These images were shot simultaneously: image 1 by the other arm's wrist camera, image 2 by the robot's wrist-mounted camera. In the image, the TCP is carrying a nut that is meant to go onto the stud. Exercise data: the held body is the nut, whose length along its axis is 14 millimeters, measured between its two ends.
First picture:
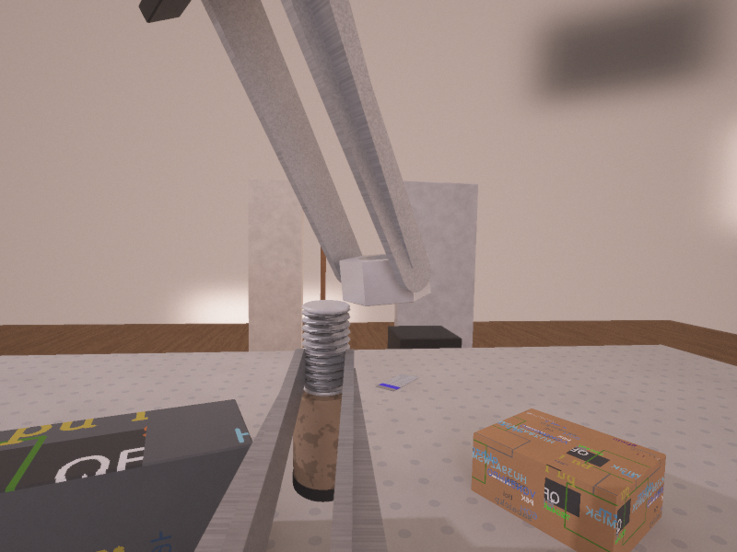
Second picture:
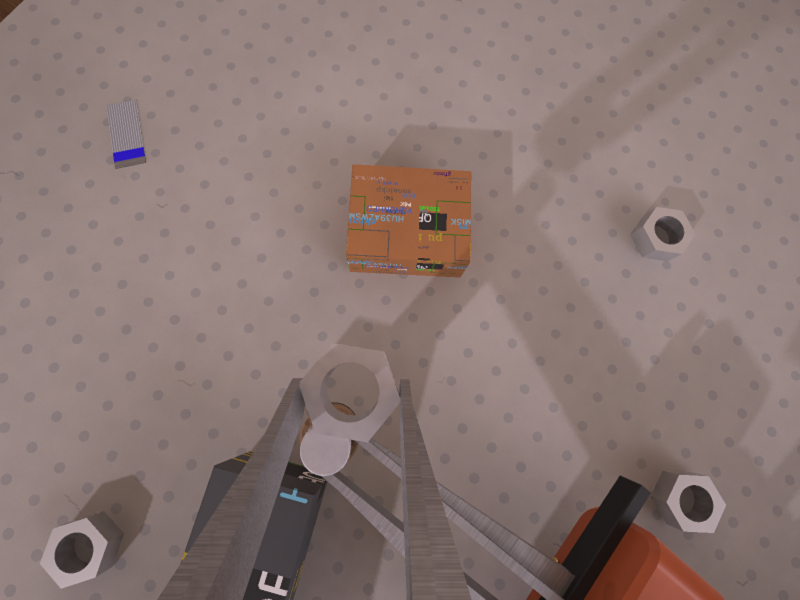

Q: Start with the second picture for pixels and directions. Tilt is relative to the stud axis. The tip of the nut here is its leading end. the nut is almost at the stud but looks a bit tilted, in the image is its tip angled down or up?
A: its tip is angled up.
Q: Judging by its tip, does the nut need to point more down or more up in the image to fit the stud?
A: down
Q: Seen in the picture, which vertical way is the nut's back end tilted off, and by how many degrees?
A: Down, 4°
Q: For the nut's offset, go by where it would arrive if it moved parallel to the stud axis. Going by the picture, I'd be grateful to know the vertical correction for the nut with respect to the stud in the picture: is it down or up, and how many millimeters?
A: Down, 18.8 mm
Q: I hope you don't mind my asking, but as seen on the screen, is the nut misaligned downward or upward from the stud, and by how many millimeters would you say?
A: Upward, 18.8 mm
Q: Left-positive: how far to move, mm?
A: 8.5 mm
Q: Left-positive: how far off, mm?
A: -8.5 mm
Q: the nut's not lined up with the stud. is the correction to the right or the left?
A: to the left
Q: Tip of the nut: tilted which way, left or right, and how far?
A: 5° to the right
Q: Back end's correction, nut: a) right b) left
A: a
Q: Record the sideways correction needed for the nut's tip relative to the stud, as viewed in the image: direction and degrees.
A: Left, 5°
